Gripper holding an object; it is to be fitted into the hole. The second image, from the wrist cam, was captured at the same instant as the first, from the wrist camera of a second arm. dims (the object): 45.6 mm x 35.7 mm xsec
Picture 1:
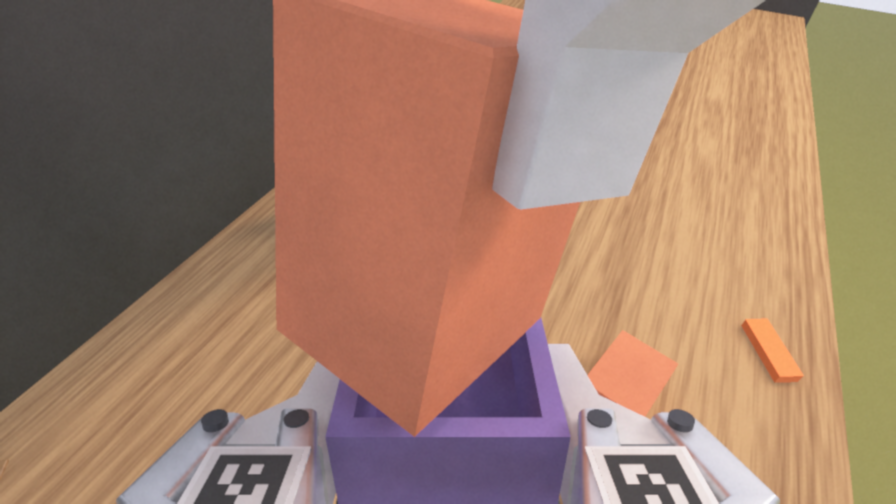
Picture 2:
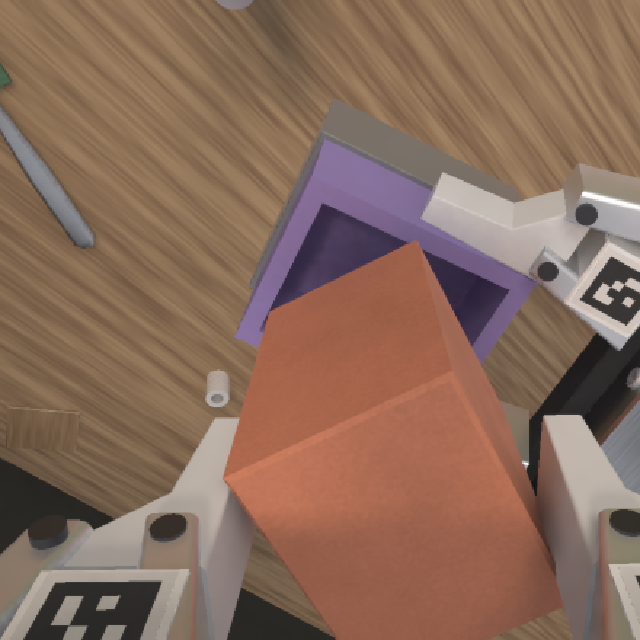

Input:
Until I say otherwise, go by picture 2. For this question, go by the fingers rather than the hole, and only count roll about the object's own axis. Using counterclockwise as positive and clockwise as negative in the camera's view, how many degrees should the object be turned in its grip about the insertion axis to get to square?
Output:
-26°

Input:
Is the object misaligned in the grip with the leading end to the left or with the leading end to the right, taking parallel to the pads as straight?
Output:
Left

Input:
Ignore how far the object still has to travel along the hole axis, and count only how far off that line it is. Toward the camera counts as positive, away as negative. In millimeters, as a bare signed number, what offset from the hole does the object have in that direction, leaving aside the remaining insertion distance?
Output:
-7.9

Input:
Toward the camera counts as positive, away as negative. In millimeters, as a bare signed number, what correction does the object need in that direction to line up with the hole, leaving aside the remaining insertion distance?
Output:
7.9

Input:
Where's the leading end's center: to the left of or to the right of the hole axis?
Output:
Right

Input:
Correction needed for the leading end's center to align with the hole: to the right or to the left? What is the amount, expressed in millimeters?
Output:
Left, 2.4 mm

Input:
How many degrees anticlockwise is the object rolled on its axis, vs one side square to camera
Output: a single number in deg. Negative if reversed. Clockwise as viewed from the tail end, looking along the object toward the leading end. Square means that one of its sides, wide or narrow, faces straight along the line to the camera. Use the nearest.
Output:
+21

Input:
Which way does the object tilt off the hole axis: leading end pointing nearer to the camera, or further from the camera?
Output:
Further

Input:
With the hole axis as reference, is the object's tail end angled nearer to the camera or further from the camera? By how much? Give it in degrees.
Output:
Nearer, 9 degrees

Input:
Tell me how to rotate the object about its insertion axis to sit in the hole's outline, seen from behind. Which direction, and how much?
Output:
Counterclockwise, 37 degrees

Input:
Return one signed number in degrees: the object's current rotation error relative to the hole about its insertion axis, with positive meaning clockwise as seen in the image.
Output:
37

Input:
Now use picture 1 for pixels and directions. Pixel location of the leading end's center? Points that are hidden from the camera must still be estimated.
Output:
[418, 326]

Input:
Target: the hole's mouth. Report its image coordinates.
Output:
[447, 337]

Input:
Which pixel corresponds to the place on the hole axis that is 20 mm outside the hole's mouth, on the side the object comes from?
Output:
[447, 264]

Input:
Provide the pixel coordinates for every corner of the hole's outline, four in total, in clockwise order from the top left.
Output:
[380, 279], [515, 279], [542, 417], [353, 417]

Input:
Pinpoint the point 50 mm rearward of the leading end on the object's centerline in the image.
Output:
[461, 93]

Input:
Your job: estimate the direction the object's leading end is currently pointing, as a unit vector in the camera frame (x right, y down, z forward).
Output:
[-0.17, 0.84, 0.52]

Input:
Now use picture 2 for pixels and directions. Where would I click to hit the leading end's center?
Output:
[389, 358]

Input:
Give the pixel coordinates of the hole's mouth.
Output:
[382, 310]

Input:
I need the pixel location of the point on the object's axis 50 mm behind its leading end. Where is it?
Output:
[403, 496]

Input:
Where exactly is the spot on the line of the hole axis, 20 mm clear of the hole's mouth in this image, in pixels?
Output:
[378, 361]

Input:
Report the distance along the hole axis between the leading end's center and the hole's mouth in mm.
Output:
7.7 mm

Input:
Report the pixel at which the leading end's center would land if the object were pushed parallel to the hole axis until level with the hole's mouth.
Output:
[390, 339]

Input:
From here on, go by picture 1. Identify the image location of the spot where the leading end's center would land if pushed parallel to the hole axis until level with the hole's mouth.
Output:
[419, 353]
